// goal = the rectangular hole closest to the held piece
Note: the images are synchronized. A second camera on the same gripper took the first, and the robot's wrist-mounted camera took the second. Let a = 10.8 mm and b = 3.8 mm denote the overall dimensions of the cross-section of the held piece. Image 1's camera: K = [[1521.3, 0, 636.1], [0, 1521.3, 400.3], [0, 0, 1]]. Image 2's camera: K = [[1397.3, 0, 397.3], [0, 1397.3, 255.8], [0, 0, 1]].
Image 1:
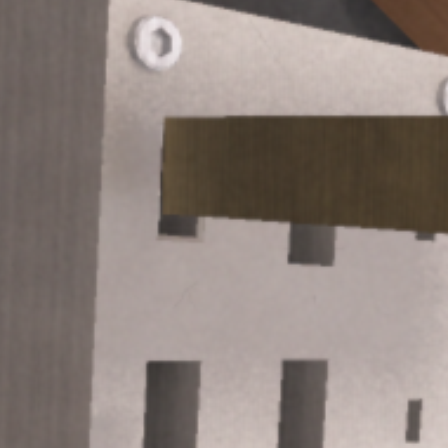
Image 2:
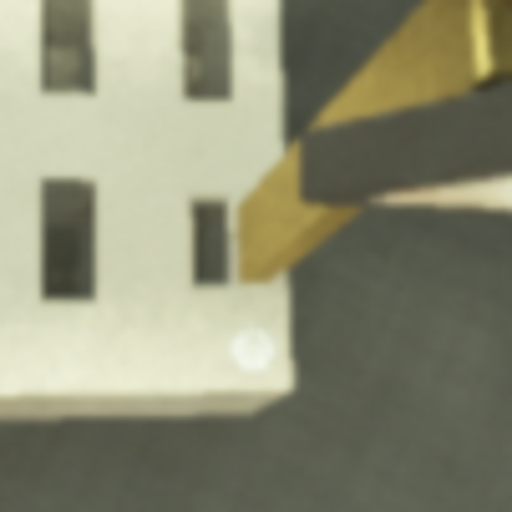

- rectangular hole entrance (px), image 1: (183, 183)
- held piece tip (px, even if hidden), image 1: (175, 166)
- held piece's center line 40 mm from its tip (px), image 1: (409, 174)
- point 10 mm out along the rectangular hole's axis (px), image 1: (235, 186)
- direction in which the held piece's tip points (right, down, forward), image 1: [-0.76, -0.12, 0.64]
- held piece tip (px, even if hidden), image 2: (249, 247)
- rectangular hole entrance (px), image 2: (211, 242)
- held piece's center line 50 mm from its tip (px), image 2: (363, 141)
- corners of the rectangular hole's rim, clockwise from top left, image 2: (191, 199), (229, 200), (231, 285), (193, 285)
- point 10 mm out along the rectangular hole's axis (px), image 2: (224, 225)
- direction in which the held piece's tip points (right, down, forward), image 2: [-0.34, 0.22, 0.92]
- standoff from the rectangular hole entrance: 4.7 mm
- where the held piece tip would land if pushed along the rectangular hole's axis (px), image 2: (243, 254)
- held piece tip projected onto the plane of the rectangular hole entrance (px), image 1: (151, 165)
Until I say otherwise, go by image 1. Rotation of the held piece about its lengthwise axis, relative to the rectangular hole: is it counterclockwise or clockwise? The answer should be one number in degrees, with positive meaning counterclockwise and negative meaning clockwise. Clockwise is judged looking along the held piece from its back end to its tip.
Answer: 2
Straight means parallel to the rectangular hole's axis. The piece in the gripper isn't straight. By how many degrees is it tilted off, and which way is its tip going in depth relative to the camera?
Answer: 2°, tip away from the camera
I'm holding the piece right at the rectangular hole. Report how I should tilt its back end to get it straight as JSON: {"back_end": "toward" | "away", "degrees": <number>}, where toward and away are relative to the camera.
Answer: {"back_end": "away", "degrees": 2}
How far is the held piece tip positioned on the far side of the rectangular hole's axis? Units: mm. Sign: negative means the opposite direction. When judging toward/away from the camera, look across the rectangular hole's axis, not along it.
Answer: -4.3
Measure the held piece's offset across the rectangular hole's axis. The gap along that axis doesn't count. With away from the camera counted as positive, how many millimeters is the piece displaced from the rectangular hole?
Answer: -4.3 mm
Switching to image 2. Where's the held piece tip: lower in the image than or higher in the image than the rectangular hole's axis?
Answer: lower
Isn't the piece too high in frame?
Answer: No
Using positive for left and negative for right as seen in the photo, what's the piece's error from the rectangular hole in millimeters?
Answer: -4.5 mm
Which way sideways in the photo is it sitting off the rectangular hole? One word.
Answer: right
